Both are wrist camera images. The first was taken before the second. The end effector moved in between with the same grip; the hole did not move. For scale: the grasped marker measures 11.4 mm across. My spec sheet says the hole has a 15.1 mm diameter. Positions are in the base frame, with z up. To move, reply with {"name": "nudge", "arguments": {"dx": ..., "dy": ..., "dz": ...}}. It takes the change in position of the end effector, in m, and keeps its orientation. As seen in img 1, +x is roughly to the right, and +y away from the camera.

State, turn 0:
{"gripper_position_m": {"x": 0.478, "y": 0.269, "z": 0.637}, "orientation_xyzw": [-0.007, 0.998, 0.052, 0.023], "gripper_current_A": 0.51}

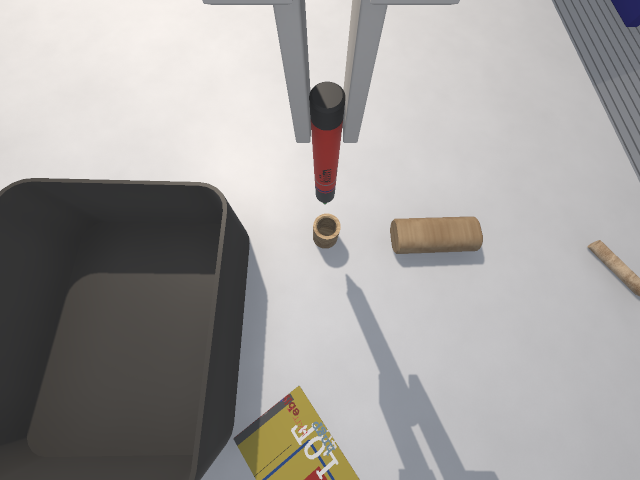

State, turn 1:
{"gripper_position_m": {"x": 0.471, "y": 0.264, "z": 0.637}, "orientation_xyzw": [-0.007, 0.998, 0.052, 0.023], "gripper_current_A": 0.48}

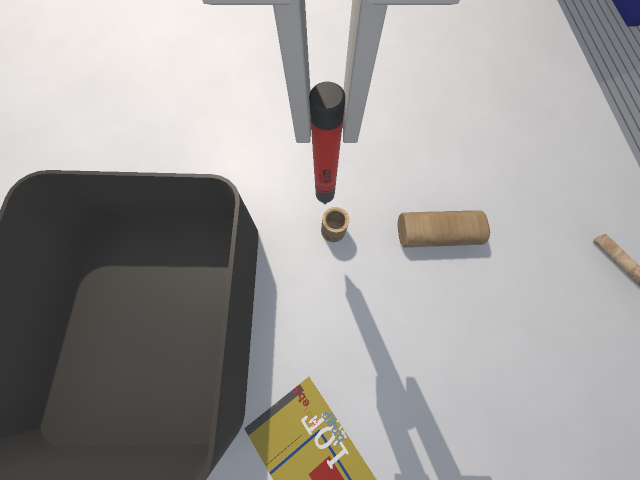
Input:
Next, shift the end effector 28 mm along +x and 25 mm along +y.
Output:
{"name": "nudge", "arguments": {"dx": 0.028, "dy": 0.025, "dz": 0.000}}
